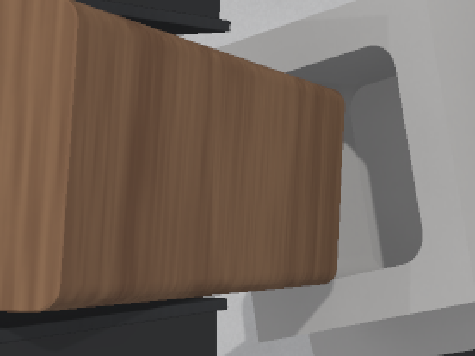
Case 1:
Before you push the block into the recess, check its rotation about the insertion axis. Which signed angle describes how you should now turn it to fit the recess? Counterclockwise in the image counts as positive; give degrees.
+12°

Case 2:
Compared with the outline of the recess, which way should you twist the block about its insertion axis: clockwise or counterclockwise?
Twist it counterclockwise.

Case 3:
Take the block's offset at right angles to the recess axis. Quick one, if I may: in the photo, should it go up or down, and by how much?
Up, 2.3 mm

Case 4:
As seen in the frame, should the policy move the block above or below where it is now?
Above

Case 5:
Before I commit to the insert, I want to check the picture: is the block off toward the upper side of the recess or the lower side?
It's off toward the lower side in the picture.

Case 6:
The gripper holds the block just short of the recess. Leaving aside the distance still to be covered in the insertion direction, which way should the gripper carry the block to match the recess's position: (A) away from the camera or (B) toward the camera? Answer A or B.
B

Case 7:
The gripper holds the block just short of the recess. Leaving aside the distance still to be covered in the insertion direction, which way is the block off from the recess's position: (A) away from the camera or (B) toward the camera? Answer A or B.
A

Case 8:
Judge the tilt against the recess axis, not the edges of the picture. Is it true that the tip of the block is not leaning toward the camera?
Yes

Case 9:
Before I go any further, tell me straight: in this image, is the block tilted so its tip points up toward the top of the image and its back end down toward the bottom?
No
